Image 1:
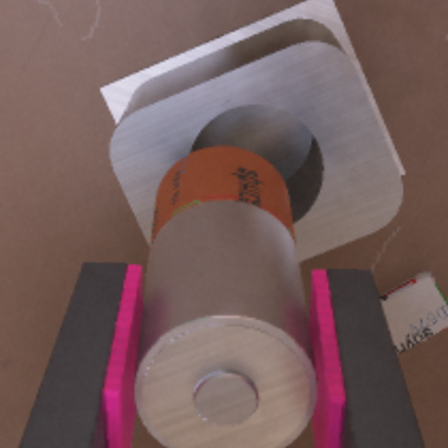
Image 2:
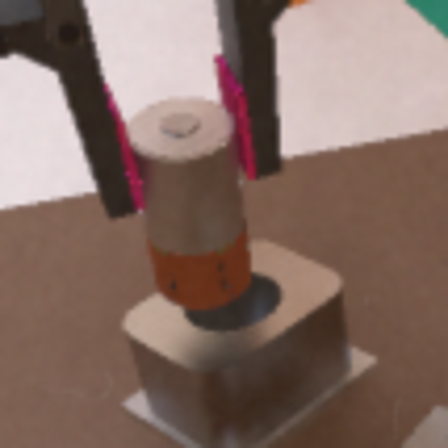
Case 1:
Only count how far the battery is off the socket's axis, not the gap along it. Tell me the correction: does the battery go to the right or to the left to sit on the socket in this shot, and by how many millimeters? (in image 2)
To the right, 6.1 millimeters
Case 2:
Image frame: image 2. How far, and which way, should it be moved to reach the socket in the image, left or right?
6.1 mm right
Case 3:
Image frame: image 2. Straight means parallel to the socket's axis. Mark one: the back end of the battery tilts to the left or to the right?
right
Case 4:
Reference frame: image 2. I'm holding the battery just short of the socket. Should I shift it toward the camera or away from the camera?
I should shift it away from the camera.
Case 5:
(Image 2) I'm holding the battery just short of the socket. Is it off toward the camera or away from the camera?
It's off toward the camera.
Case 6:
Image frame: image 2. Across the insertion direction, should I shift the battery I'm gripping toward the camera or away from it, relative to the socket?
I should shift it away from the camera.
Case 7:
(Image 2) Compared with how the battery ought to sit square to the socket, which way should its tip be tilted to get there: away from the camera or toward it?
Toward it
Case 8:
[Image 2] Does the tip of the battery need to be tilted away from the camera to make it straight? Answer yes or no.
no
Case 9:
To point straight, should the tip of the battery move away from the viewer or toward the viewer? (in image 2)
toward
